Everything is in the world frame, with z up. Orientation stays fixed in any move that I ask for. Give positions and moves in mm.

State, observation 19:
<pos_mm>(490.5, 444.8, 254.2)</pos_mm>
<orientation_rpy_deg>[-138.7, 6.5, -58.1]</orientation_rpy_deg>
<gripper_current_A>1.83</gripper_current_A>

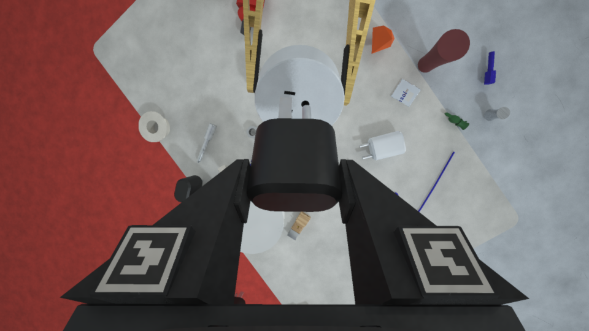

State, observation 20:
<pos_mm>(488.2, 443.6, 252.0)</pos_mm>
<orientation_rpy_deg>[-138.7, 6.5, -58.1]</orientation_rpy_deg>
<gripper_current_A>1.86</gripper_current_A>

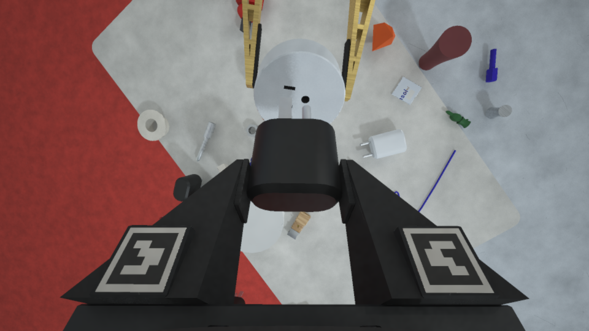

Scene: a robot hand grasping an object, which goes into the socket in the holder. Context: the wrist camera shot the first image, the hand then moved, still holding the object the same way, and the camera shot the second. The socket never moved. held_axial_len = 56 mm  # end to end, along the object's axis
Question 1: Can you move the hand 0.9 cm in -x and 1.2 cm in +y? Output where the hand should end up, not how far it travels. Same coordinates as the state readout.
(479.2, 455.6, 252.0)

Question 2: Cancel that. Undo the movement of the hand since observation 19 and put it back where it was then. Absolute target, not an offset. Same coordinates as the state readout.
(490.5, 444.8, 254.2)
